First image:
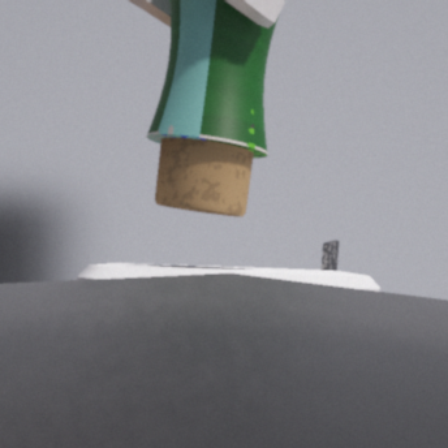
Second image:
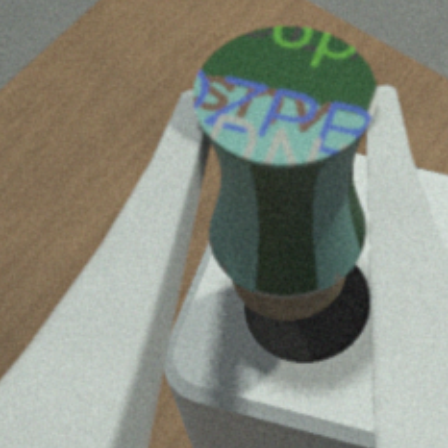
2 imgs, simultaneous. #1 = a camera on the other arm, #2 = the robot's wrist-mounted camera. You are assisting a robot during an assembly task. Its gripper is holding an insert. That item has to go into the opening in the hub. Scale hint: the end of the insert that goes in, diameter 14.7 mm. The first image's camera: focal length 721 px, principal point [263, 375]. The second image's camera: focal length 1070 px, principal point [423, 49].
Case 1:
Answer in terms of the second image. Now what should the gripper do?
Tilt the insert's back end 3 deg to the left and 5 deg toward the viewer, pivoting on its tip. Move the insert 2.1 mm to the right. Then guide it straight in.
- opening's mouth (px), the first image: [201, 267]
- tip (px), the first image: [200, 210]
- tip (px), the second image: [289, 271]
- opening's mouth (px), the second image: [308, 302]
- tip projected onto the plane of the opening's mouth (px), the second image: [292, 301]
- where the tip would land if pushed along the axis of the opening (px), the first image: [198, 267]
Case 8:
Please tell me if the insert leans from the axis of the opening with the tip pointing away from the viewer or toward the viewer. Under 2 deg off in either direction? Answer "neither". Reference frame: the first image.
neither
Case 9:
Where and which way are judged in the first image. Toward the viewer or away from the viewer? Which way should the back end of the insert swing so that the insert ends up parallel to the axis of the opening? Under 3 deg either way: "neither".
neither
